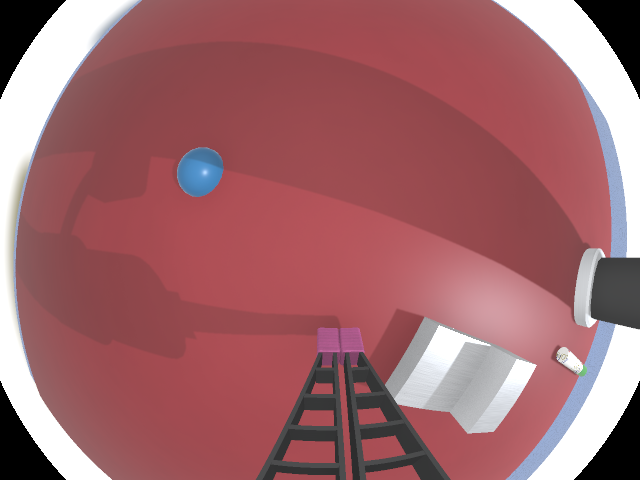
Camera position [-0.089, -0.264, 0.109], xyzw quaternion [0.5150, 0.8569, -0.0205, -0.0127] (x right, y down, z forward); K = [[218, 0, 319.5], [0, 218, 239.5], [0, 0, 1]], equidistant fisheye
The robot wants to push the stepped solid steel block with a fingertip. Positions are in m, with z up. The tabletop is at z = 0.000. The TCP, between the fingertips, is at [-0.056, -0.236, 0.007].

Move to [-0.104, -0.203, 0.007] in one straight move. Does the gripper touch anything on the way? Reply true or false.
false

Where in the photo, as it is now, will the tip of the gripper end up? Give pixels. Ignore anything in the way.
[436, 279]

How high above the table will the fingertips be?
0.007 m
